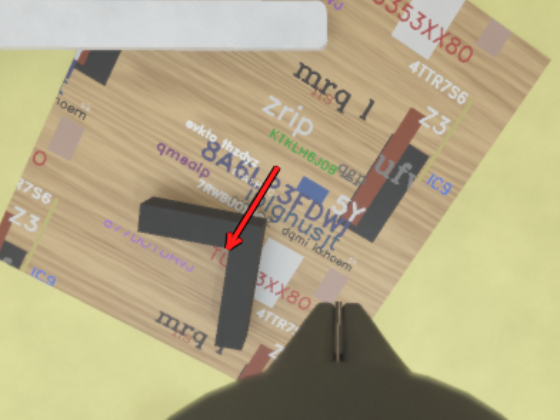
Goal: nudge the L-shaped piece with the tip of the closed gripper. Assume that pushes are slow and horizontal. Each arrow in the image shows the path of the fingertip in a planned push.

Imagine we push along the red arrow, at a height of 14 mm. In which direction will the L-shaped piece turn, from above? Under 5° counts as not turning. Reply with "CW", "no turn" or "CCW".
no turn
